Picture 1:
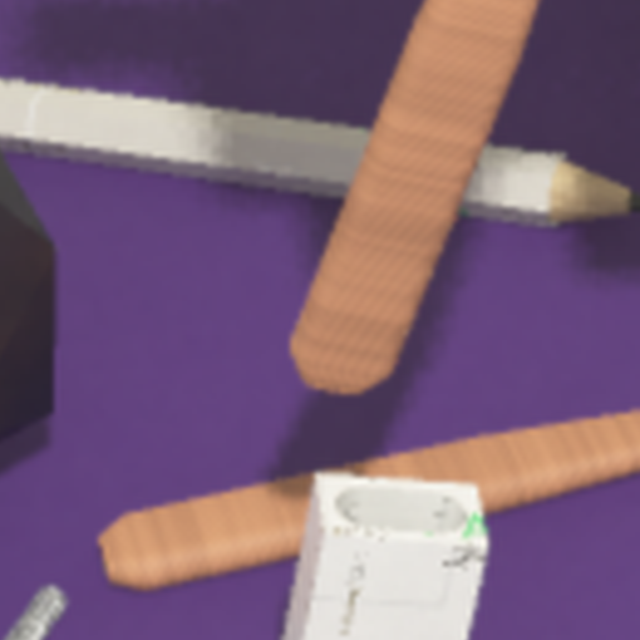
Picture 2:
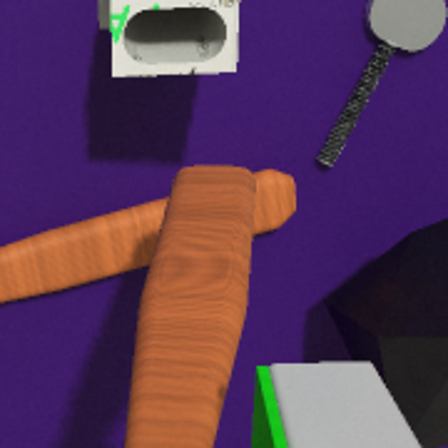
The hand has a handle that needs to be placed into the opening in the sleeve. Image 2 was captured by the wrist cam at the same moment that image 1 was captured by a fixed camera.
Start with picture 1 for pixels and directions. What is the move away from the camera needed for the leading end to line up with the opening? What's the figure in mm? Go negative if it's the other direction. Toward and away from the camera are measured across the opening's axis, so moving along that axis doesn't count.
-19.8

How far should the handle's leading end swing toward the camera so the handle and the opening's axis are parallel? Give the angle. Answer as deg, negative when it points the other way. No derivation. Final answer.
2

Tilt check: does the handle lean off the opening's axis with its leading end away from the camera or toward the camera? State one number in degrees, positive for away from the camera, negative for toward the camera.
2

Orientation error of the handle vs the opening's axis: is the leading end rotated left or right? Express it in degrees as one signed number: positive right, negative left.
-9

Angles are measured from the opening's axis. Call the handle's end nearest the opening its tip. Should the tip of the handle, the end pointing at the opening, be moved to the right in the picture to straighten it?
Yes

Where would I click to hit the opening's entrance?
[401, 509]

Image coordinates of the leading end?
[331, 382]

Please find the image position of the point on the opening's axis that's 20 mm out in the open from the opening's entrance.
[430, 369]

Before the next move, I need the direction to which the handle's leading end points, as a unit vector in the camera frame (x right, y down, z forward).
[-0.34, 0.80, 0.50]

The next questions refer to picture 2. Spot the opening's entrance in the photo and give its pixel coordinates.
[174, 36]

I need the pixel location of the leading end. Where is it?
[215, 175]

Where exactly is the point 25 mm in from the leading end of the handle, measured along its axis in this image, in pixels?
[206, 231]

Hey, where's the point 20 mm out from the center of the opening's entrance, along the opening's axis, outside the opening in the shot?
[182, 75]

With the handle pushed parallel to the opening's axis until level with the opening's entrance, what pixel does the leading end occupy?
[214, 171]

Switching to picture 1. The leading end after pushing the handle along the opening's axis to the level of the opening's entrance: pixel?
[328, 396]

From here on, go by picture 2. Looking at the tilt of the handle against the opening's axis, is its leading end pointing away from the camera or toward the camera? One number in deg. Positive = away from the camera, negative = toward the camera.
5
